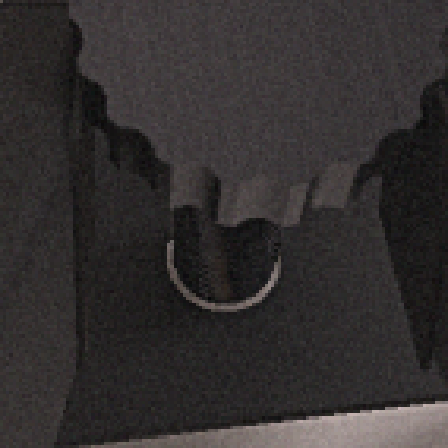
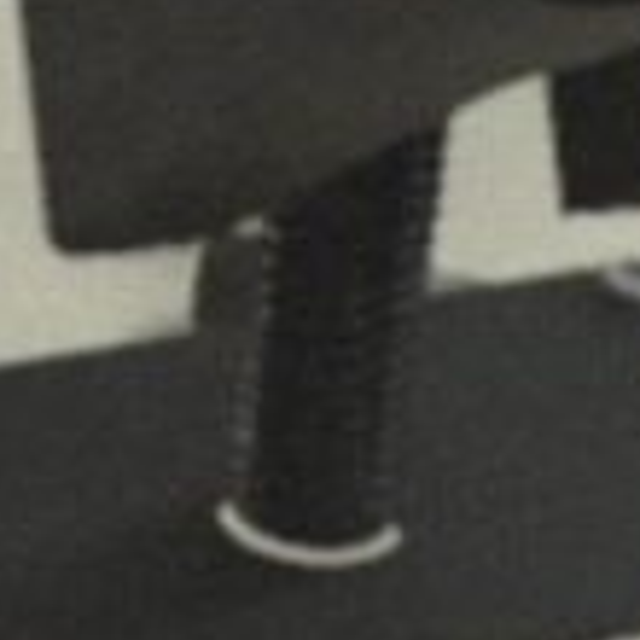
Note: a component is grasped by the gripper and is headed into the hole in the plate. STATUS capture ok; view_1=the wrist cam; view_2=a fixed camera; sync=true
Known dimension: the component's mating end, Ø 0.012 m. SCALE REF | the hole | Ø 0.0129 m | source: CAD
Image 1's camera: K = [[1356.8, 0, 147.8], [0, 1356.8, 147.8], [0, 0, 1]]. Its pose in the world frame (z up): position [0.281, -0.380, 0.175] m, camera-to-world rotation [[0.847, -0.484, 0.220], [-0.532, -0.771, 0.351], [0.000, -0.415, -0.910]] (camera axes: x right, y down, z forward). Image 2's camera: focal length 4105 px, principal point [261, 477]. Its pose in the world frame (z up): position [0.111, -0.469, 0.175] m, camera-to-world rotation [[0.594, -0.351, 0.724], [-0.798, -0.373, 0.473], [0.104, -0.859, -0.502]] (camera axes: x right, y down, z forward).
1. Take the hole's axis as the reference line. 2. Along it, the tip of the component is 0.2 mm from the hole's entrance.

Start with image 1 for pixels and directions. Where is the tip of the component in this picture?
[223, 256]

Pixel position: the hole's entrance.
[223, 256]

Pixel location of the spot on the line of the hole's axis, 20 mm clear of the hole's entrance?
[234, 186]

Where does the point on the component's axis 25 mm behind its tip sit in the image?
[237, 166]

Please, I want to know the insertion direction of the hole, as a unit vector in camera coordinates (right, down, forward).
[0.00, 0.41, 0.91]

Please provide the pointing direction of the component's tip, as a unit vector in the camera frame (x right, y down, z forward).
[0.00, 0.41, 0.91]

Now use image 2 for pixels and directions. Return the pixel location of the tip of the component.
[311, 510]

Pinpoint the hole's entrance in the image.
[311, 512]

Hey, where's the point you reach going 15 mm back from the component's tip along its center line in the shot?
[336, 318]

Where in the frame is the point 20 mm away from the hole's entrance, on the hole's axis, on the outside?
[344, 253]

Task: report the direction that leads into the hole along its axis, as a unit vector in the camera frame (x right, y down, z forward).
[-0.10, 0.86, 0.50]

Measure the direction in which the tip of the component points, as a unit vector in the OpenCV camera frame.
[-0.10, 0.86, 0.50]

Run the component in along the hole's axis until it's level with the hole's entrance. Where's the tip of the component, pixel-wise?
[311, 512]

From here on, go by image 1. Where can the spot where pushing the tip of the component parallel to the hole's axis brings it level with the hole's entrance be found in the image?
[223, 256]
